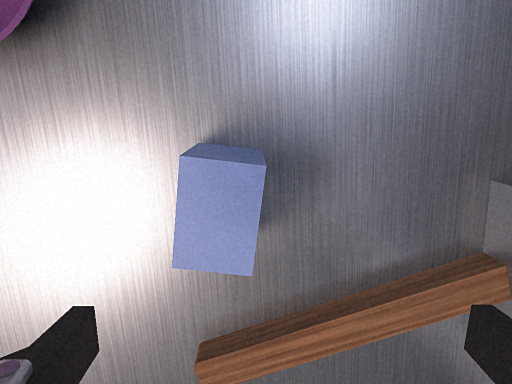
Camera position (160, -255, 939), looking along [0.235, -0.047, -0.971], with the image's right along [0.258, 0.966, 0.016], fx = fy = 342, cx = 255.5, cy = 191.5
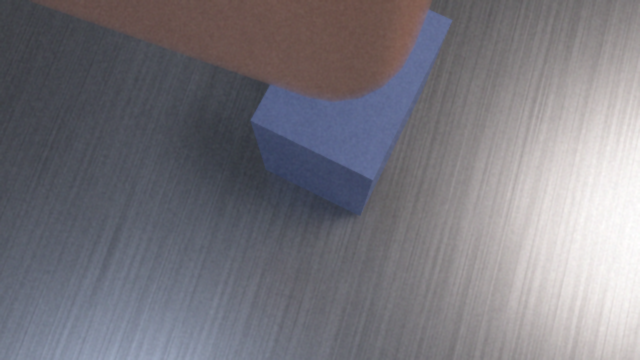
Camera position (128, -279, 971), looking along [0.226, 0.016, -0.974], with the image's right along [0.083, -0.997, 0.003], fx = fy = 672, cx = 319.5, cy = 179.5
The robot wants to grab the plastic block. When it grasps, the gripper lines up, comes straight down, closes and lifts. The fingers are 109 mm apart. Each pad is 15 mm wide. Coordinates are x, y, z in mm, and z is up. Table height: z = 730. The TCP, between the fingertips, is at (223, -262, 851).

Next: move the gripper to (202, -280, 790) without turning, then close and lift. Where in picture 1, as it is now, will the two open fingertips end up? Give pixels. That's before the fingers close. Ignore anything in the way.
(99, 213) and (339, 213)

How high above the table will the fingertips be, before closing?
60 mm

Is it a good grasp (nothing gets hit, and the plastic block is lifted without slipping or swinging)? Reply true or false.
false

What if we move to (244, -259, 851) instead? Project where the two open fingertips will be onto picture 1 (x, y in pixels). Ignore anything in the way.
(130, 382) and (484, 379)

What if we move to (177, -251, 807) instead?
(129, 146) and (411, 148)
